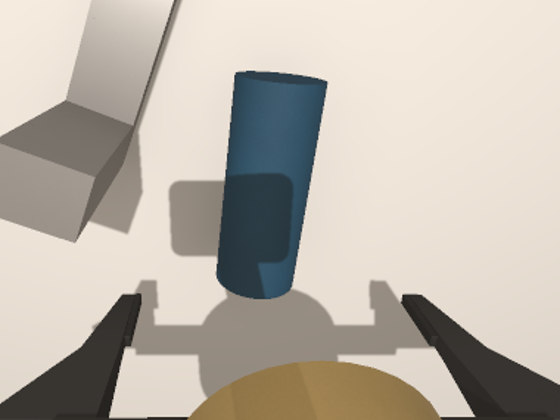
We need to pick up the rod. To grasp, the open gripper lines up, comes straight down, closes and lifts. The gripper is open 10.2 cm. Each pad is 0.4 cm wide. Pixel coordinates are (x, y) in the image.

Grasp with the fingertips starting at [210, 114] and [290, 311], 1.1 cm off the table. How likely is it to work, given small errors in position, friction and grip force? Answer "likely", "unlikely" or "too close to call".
unlikely
